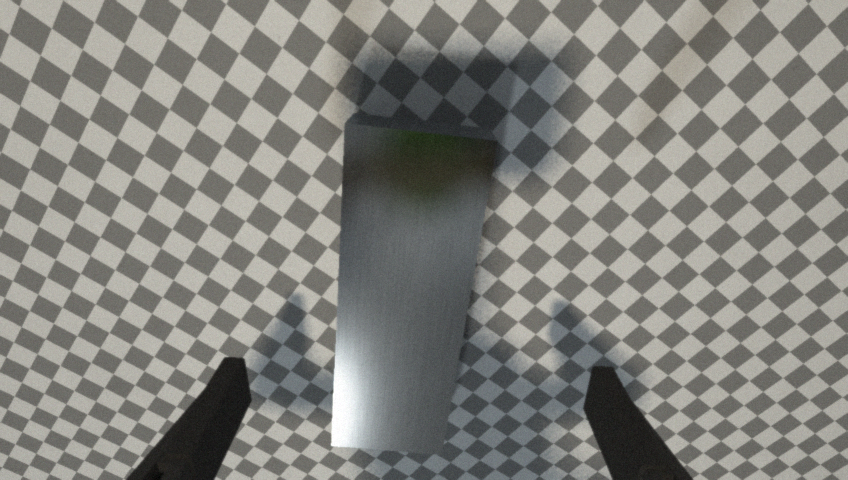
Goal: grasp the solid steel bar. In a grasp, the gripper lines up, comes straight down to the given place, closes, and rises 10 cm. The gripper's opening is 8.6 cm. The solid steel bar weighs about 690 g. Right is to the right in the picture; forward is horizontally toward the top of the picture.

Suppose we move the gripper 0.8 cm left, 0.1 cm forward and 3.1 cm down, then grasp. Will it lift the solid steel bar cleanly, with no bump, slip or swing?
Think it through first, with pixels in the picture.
Open fingertips: (259, 309) and (532, 316)
Their height above the table: 2.1 cm
Way in: clear.
Between the pads: nothing. They close 0.4 cm short of it.
Answer: No.

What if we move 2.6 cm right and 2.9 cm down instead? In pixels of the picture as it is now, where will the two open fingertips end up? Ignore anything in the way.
(364, 315) and (639, 321)
